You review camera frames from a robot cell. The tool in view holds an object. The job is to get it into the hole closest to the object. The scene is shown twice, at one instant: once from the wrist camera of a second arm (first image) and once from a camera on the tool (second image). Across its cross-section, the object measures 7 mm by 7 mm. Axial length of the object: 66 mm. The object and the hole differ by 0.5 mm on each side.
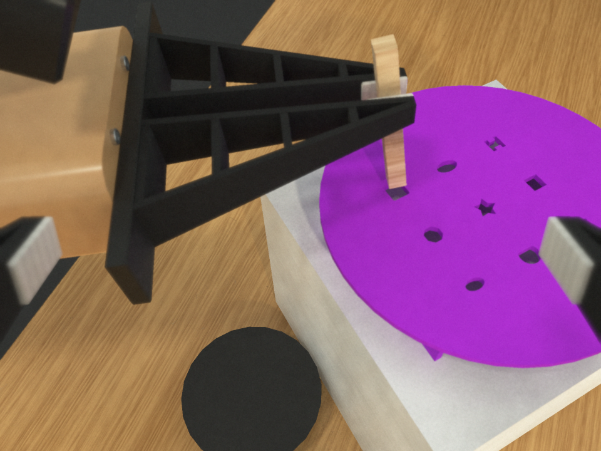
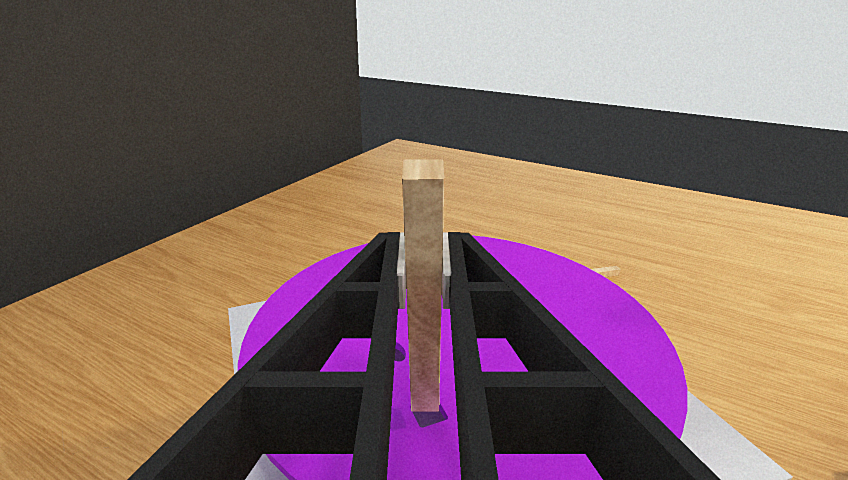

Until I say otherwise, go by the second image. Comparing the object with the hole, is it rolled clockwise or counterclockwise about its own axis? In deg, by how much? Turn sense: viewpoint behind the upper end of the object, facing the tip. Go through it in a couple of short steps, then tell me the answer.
Across its tip, its midline runs from (411, 399) to (438, 399)
Matched to the hole, that would run from (412, 404) to (437, 394)
So it's rolled about 23° clockwise
=> 23° clockwise
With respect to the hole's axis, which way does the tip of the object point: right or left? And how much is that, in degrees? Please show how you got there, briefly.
Tip at (425, 399)
50 mm back along its center line: (423, 243)
If it were straight, that would be at (429, 221)
The difference has a component of 4.6 px left
At about 5.05 px/mm, that's 4.6 / 5.05 = 0.9 mm
Its upper end leans asin(0.9 / 50) = 1° that way, so its tip points right
=> 1° right
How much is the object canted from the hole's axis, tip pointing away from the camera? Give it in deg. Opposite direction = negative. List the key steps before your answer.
Tip at (425, 399)
50 mm back along its center line: (423, 243)
If it were straight, that would be at (429, 221)
The difference has a component of 18.8 px closer to the camera
At about 2.25 px/mm, that's 18.8 / 2.25 = 8.4 mm
Its upper end leans asin(8.4 / 50) = 10° that way, so its tip points farther from the camera
=> 10
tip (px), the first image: (396, 180)
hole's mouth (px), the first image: (396, 190)
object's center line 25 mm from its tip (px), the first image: (392, 137)
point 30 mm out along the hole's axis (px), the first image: (406, 138)
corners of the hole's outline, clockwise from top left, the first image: (382, 187), (399, 179), (410, 193), (393, 201)
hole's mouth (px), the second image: (428, 412)
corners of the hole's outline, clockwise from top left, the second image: (408, 405), (436, 397), (449, 418), (420, 428)
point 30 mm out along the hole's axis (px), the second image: (431, 318)
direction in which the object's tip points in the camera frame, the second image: [0.01, 0.80, 0.60]
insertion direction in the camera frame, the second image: [-0.02, 0.89, 0.46]
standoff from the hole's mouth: 5.0 mm
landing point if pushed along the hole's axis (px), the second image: (424, 413)
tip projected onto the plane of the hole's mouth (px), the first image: (394, 188)
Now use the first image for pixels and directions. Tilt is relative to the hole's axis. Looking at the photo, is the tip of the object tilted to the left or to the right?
To the right.
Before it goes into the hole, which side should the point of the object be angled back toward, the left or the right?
It should be angled back toward the left.
